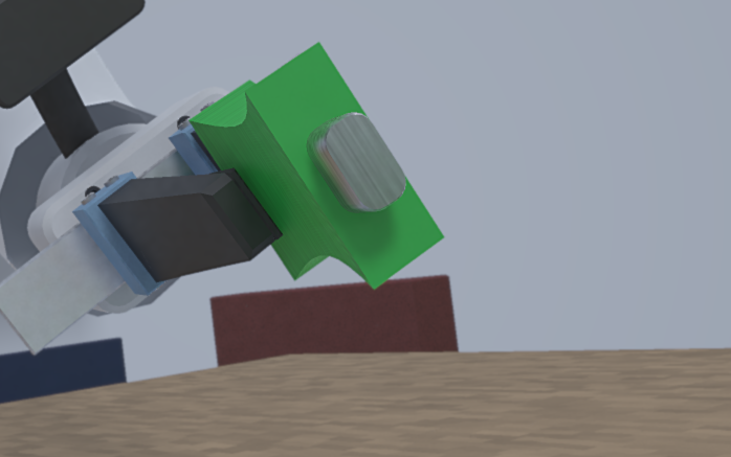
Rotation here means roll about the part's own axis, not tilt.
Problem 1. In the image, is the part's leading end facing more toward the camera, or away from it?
Toward
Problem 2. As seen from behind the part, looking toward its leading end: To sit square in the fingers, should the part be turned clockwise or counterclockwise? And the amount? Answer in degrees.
Clockwise, 4 degrees
